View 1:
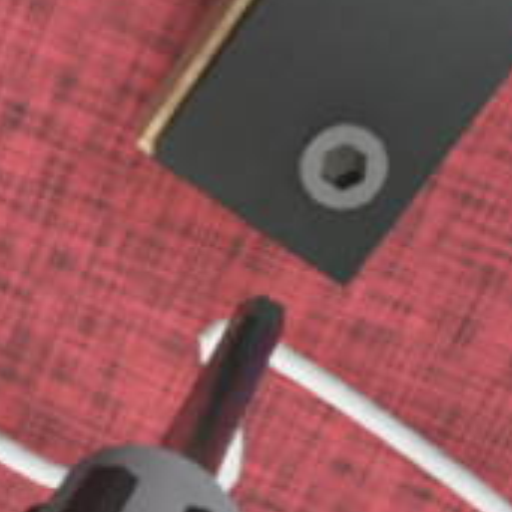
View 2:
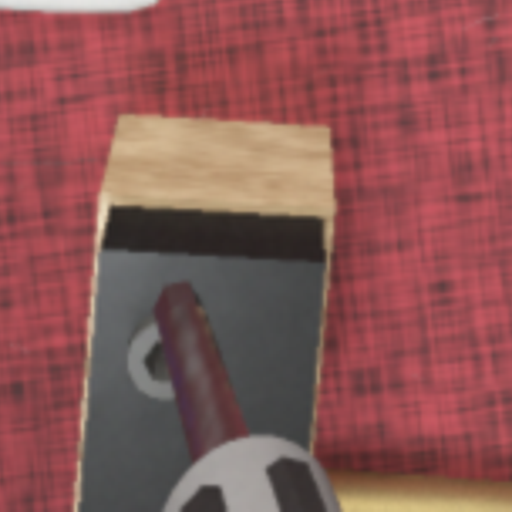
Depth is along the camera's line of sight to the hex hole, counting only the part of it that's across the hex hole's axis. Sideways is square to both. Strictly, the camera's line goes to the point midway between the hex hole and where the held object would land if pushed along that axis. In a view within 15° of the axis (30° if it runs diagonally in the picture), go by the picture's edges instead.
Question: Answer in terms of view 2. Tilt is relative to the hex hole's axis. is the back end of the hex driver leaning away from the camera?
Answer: no

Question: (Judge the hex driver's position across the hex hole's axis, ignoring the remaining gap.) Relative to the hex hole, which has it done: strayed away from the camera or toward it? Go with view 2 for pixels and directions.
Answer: toward

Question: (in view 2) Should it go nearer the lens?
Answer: No

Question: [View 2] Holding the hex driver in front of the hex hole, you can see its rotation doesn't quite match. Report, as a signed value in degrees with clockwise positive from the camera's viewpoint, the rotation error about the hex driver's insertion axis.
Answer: -7 degrees

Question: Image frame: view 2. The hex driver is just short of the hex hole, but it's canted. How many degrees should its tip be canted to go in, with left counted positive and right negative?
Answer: -11°

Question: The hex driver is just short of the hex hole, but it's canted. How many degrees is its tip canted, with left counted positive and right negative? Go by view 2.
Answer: +11°

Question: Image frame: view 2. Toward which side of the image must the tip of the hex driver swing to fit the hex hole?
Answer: Right
